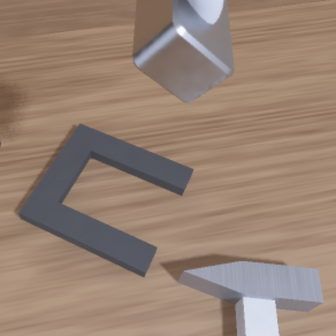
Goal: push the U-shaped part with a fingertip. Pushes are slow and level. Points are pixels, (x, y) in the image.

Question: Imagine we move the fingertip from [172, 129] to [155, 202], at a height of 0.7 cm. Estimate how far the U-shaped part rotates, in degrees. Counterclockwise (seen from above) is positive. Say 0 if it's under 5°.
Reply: -30
